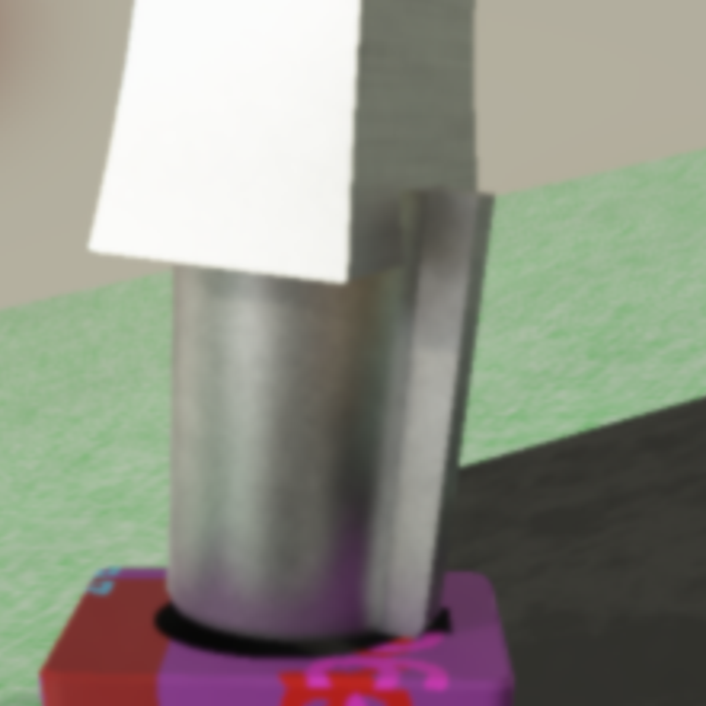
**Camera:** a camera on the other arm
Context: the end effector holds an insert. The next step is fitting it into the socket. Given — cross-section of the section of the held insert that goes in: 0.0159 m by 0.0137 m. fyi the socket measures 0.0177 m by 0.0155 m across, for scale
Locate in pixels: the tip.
(283, 604)
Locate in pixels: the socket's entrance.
(283, 617)
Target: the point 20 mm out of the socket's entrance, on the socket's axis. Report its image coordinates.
(283, 213)
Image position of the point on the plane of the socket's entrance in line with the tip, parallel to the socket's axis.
(283, 617)
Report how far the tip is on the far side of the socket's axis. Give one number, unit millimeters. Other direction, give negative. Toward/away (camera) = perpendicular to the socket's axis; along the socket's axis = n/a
0.0
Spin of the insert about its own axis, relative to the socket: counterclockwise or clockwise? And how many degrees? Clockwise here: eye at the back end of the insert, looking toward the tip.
17.7° clockwise
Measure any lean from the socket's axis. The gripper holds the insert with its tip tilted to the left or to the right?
The tip is tilted to the left.
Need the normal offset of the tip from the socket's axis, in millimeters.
0.0
